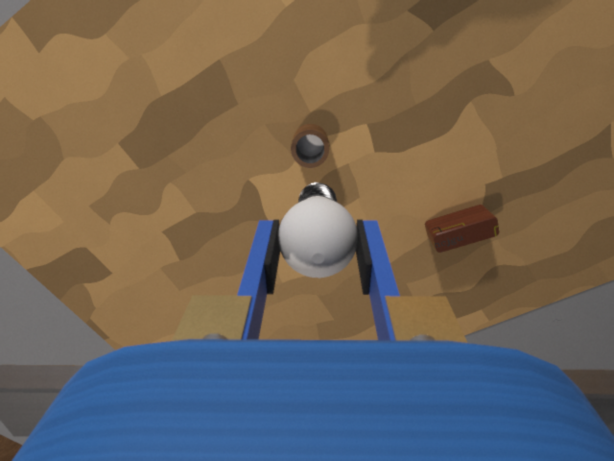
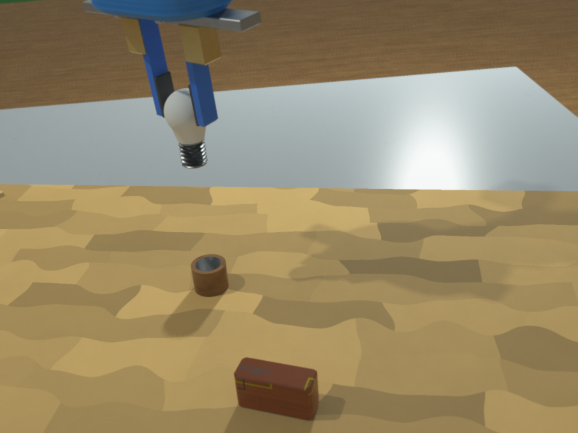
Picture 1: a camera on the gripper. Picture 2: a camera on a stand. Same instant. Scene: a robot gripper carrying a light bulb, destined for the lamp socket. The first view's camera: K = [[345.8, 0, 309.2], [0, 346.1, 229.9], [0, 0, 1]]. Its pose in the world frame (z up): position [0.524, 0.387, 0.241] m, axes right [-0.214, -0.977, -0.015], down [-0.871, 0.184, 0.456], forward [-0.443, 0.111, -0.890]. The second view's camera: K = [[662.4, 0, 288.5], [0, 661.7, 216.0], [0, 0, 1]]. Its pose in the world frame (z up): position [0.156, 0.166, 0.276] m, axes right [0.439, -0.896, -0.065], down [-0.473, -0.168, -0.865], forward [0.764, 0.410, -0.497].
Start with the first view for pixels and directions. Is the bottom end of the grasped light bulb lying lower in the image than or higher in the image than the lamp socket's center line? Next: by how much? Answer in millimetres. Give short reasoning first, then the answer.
Leading end at (317, 199), lamp socket at (310, 149)
Gap along the axis ≈ 79.9 mm
Pushed straight in, it lands at (316, 152)
Its miss has a component of 3.7 px toward the bottom of the picture
Scale that way ≈ 1.55 px/mm
Offset = 3.7 / 1.55 = 2.4 mm
Answer: lower, 2.4 mm
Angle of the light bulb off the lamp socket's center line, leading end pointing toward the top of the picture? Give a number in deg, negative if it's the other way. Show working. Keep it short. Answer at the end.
Leading end at (317, 199)
30 mm back along its center line: (317, 231)
If it were straight, that would be at (317, 231)
The difference has a component of 0.0 px toward the top of the picture
At about 2.46 px/mm, that's 0.0 / 2.46 = 0.0 mm
Its rear end leans asin(0.0 / 30) = 0° that way
Answer: 0
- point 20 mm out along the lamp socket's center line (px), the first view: (309, 157)
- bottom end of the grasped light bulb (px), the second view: (194, 163)
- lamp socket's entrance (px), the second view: (208, 263)
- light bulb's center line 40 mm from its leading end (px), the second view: (185, 103)
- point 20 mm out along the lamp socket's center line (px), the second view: (204, 239)
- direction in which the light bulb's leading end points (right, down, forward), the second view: [0.07, 0.87, 0.50]
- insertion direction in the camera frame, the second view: [0.07, 0.87, 0.50]
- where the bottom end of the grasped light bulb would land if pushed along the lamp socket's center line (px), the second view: (210, 267)
